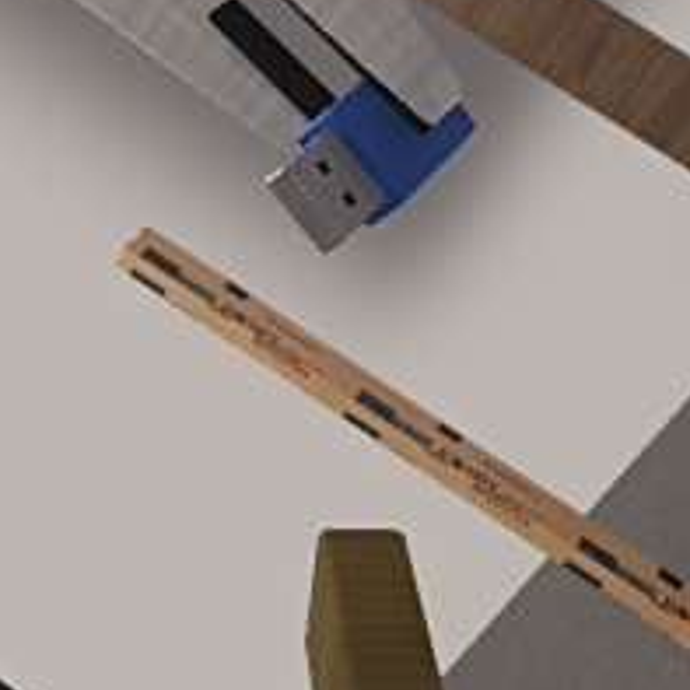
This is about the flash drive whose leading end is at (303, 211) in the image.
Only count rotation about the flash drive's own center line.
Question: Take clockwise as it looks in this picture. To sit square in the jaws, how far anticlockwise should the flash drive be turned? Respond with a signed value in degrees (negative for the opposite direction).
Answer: 9
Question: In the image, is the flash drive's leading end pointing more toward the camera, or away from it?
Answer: Toward
